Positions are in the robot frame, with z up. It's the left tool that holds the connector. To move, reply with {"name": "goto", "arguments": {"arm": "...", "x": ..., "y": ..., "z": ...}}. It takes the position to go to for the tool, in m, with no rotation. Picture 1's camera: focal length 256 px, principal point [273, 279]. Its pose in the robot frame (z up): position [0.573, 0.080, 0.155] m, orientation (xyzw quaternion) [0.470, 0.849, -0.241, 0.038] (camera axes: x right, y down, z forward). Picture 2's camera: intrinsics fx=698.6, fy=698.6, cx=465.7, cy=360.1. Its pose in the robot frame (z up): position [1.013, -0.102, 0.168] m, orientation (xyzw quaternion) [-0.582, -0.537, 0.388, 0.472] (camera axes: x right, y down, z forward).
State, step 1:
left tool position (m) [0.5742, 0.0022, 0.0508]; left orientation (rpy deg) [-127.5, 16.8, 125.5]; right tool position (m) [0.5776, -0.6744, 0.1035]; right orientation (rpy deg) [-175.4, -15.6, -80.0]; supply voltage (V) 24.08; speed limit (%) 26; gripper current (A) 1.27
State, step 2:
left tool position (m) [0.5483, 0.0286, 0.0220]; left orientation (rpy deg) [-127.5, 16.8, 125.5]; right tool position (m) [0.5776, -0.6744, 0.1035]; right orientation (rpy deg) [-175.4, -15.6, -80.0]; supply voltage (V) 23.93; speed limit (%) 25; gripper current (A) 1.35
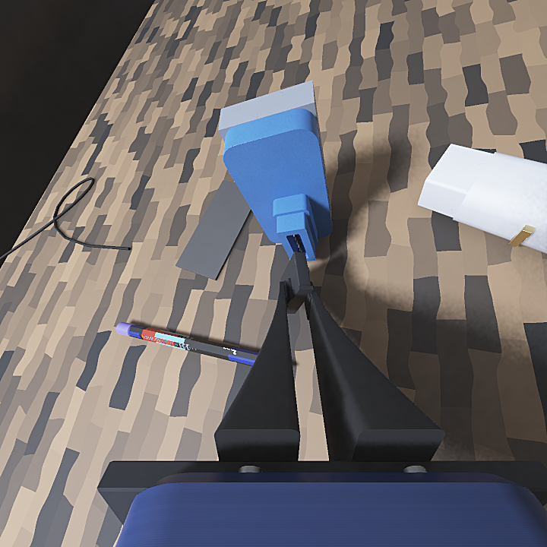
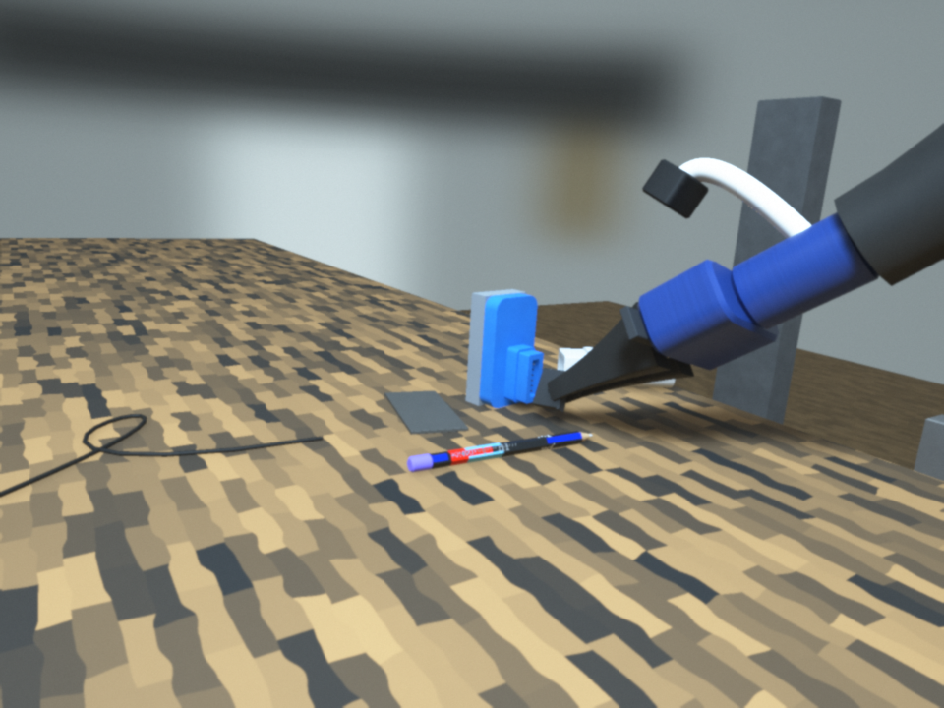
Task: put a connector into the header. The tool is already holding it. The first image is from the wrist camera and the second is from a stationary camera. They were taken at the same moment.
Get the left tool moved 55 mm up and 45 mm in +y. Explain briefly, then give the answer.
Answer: Now at [0.5483, 0.0286, 0.0220]
Move by [0.0000, 0.0450, 0.0550]
x: 0.5483 + 0.0000 = 0.5483
y: 0.0286 + 0.0450 = 0.0736
z: 0.0220 + 0.0550 = 0.0770
=> {"name": "goto", "arguments": {"arm": "left", "x": 0.5483, "y": 0.0736, "z": 0.0770}}
